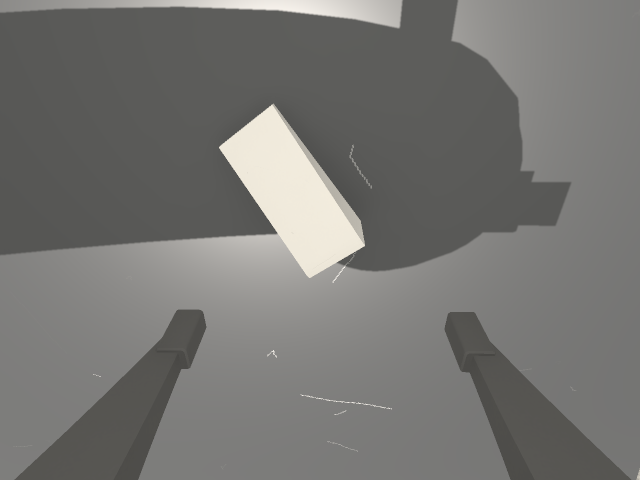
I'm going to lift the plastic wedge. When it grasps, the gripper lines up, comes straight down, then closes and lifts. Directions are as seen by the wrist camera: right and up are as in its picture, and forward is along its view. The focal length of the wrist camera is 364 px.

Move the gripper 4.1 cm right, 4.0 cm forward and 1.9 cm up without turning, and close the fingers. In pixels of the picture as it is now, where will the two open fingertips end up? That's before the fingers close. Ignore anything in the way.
[327, 255] and [508, 256]

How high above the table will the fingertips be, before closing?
0.9 cm

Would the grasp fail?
Yes

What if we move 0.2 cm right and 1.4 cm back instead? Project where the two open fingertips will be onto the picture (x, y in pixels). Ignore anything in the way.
[196, 329] and [470, 332]

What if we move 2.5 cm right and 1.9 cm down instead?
[280, 376] and [521, 379]

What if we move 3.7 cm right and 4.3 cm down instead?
[318, 451] and [560, 455]

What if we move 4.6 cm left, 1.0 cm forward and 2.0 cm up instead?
[84, 257] and [305, 258]

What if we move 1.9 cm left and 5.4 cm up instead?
[148, 154] and [388, 155]

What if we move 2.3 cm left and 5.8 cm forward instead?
[195, 292] and [356, 294]
